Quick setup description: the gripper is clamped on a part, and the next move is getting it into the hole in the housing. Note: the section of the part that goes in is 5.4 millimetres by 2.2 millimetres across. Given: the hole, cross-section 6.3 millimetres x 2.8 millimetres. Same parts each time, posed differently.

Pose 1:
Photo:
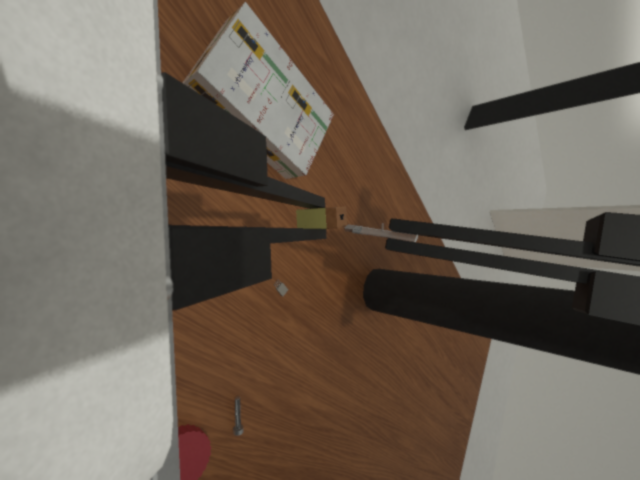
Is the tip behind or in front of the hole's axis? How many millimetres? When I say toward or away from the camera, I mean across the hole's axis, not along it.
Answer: 2.6 mm in front
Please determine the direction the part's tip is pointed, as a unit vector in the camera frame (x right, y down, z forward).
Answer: [-0.88, -0.15, 0.45]
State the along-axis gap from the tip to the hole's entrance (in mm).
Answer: 3.2

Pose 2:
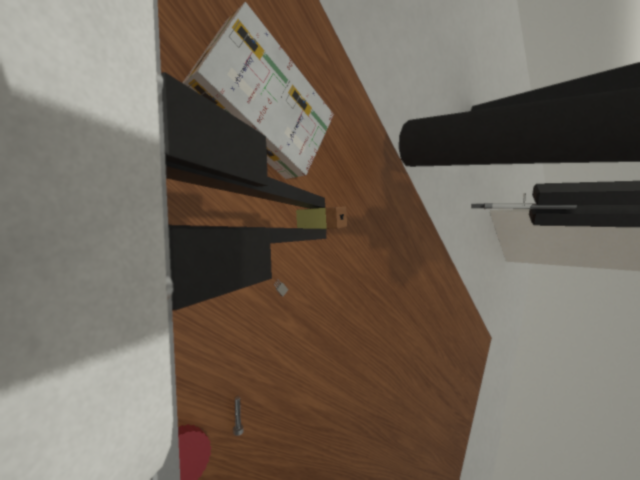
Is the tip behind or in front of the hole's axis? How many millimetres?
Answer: 0.6 mm in front
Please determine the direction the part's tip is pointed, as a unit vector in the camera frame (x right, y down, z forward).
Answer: [-0.91, -0.04, 0.42]
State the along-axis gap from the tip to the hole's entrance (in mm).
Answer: 62.9

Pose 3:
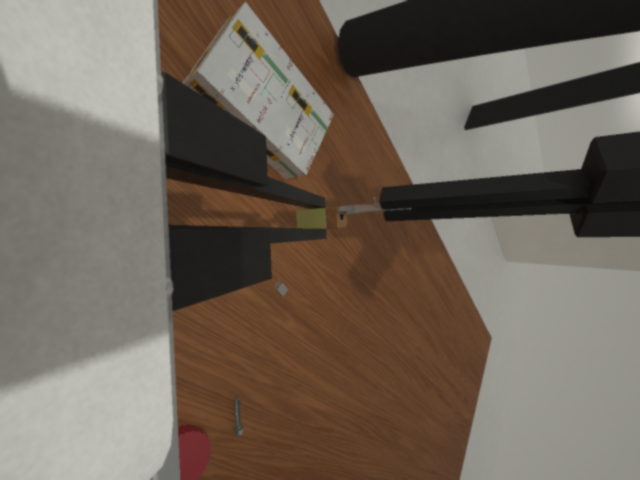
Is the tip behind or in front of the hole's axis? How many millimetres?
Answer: 5.3 mm in front
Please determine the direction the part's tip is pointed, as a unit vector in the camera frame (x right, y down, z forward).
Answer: [-0.90, 0.04, 0.44]
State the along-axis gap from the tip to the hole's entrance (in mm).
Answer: 0.8

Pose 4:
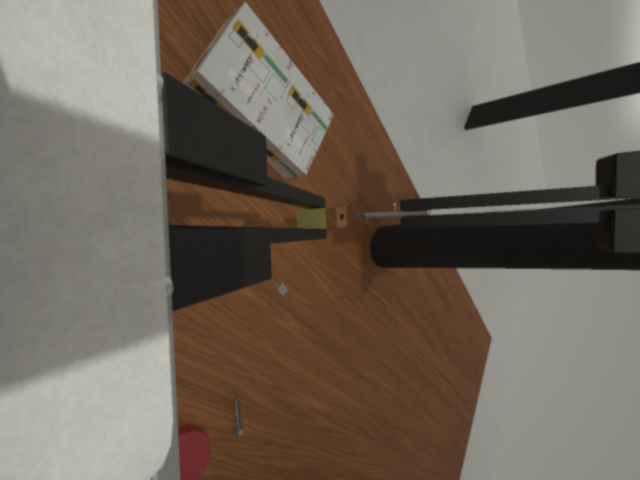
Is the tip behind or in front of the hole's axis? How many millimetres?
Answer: 0.0 mm
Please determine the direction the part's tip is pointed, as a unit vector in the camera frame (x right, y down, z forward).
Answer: [-0.90, 0.02, 0.43]
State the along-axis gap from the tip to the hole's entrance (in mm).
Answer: 8.7

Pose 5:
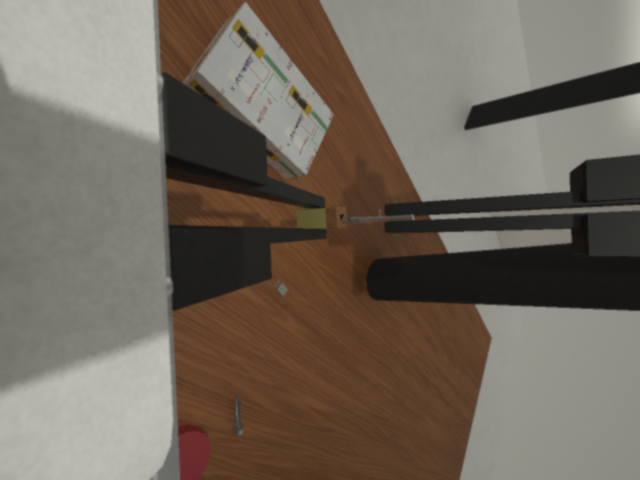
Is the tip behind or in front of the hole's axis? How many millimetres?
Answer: 0.1 mm behind
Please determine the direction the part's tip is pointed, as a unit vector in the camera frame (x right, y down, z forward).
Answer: [-0.90, 0.02, 0.43]
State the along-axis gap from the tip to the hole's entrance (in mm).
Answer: 0.8

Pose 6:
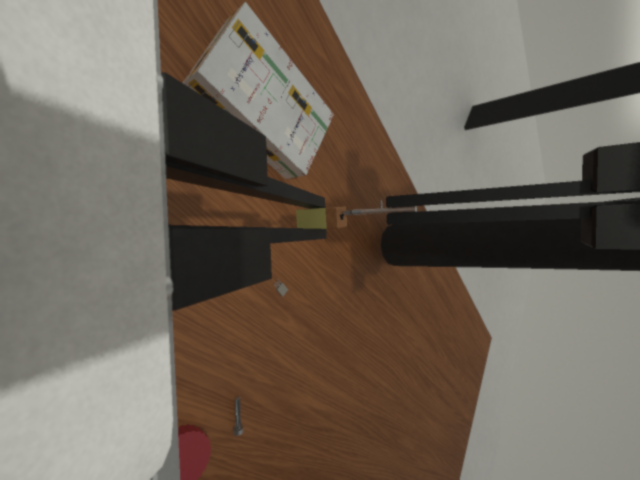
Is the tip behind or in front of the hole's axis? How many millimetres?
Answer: 1.1 mm in front
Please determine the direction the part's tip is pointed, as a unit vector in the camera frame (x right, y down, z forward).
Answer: [-0.91, 0.02, 0.42]
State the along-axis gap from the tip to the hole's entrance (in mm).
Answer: 2.3

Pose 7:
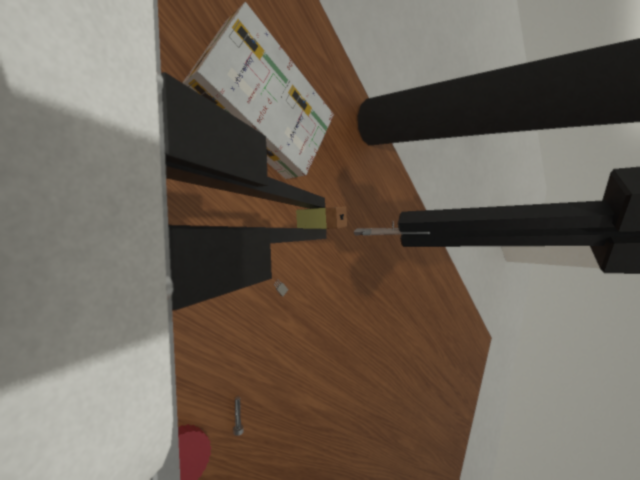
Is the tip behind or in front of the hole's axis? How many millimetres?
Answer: 3.1 mm in front
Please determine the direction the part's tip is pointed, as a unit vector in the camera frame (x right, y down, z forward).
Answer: [-0.90, 0.02, 0.43]
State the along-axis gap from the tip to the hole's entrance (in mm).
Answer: 8.4

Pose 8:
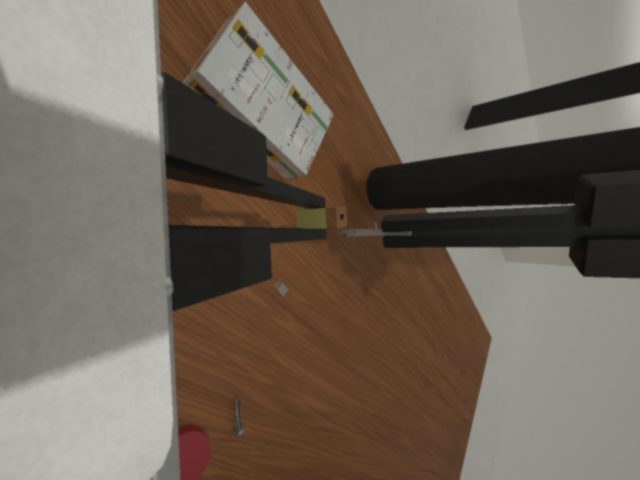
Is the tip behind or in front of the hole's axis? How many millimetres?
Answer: 3.5 mm in front
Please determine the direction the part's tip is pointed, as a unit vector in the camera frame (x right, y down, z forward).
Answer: [-0.89, 0.02, 0.46]
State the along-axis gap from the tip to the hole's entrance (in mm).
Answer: 0.2
